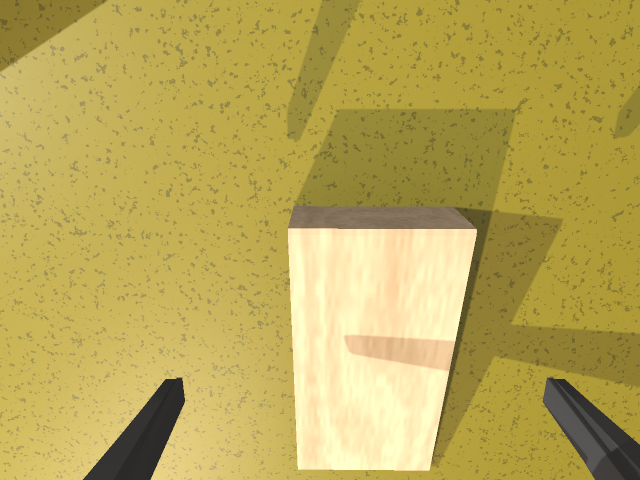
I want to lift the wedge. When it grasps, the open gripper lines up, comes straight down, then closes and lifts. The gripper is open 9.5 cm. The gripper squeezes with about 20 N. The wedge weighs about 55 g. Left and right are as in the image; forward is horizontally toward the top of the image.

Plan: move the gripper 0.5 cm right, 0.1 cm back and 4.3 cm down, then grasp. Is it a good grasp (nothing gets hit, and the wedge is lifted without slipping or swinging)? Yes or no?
Yes

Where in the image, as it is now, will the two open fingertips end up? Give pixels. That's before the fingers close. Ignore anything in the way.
[234, 315] and [502, 315]

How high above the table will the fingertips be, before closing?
0.9 cm

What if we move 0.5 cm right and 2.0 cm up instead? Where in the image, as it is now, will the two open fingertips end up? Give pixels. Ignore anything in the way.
[179, 444] and [606, 445]

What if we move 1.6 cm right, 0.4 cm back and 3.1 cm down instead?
[261, 340] and [548, 339]

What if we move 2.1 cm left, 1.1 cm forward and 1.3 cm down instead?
[119, 328] and [452, 327]

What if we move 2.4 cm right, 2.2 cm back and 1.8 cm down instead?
[282, 411] and [584, 412]

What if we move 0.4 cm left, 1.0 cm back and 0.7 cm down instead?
[179, 404] and [512, 404]
